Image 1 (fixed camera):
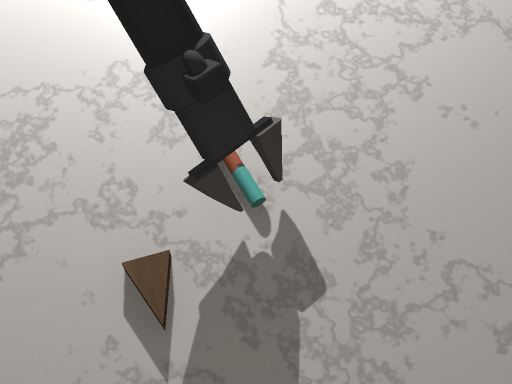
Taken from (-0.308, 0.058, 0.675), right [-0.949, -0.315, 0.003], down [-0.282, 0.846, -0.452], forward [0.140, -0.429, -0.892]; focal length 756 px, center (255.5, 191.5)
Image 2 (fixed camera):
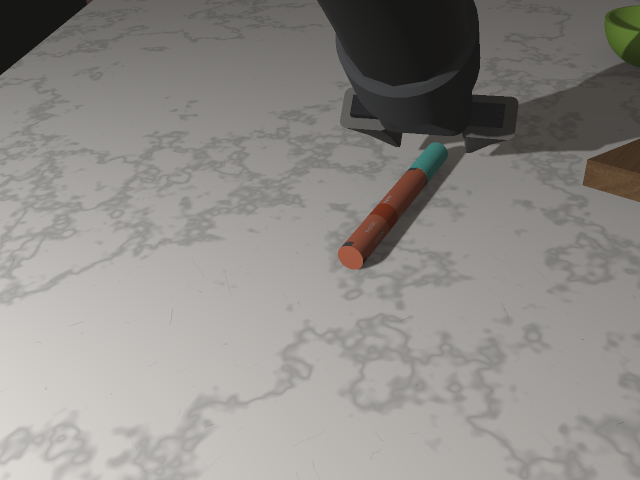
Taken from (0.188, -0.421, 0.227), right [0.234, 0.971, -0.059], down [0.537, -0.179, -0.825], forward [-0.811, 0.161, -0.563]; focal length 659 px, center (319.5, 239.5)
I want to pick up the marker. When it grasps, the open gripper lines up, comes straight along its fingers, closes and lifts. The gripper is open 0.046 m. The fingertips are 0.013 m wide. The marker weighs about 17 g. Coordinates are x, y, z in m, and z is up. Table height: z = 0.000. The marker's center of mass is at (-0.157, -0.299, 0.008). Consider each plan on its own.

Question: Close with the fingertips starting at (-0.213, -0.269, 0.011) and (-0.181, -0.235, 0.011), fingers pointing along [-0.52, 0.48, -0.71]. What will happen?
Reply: It's held firmly, and lifts cleanly.

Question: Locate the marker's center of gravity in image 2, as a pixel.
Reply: (399, 198)

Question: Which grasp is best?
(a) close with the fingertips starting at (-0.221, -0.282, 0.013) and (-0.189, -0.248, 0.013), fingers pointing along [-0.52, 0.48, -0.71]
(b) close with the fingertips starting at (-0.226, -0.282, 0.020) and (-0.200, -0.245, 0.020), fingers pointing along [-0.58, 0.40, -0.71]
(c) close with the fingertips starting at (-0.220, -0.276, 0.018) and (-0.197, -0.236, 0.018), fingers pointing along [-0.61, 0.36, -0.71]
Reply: (a)

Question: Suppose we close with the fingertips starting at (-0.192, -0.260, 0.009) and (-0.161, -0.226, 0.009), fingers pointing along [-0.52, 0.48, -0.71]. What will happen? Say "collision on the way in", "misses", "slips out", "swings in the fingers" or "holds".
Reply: collision on the way in

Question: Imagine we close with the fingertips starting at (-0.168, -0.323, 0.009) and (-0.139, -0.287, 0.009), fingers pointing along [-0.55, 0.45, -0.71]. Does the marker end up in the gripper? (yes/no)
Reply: yes

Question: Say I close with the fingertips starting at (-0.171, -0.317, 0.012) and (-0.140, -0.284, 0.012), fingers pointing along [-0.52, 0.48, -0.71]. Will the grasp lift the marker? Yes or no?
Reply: Yes

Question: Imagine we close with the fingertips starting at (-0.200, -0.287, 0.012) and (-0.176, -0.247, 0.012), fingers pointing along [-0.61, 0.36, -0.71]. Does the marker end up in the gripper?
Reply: Yes

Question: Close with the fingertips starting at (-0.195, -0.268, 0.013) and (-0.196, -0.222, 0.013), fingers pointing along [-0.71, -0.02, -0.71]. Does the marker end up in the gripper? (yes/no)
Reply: no

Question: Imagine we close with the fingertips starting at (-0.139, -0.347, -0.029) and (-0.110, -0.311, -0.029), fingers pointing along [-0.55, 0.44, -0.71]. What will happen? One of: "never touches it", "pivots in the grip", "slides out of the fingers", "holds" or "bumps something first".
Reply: bumps something first

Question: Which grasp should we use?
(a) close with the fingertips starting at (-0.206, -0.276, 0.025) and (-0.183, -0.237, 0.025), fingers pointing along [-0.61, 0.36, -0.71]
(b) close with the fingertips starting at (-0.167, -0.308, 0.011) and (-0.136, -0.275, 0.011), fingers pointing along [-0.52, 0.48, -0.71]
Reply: (b)
